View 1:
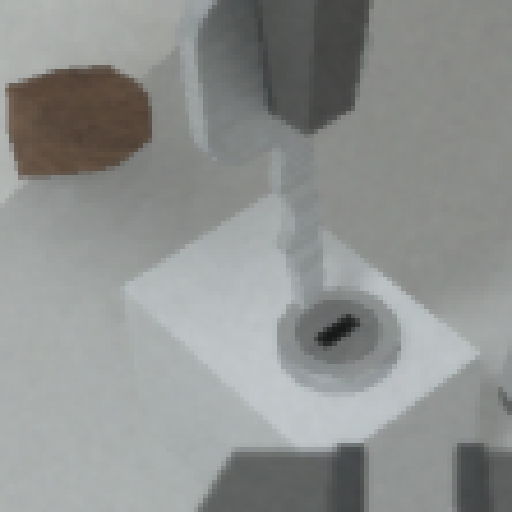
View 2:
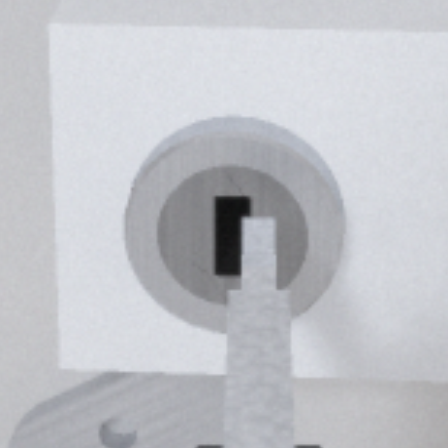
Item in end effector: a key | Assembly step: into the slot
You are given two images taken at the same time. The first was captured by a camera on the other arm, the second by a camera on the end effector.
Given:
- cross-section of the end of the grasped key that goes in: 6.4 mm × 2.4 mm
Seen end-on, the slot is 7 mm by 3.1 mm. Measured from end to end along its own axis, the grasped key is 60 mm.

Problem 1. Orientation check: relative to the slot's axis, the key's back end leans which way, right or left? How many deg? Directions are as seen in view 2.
3.8° right
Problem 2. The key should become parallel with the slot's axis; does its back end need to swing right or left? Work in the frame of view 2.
Left
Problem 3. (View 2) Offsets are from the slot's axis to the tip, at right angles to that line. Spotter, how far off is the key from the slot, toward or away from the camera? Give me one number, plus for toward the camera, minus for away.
+4.3 mm
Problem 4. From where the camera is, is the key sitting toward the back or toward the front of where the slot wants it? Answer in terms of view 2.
front
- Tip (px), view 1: [304, 302]
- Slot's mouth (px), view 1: [338, 331]
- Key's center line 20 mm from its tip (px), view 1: [293, 198]
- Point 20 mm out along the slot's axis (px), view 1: [335, 236]
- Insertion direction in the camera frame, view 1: [-0.01, 0.76, 0.65]
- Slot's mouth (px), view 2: [232, 236]
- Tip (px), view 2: [258, 229]
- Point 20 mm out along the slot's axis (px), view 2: [210, 354]
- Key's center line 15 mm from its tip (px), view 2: [258, 321]
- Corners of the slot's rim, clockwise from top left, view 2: [213, 195], [251, 196], [251, 276], [213, 275]
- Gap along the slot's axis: 7.3 mm
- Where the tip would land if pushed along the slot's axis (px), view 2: [264, 192]
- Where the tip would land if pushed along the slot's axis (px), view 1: [305, 335]
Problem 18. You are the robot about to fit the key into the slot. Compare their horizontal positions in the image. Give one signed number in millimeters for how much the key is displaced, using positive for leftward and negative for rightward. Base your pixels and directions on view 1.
+4.7 mm
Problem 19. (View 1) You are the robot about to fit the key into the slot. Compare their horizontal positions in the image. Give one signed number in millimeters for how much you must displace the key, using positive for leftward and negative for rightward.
-4.7 mm
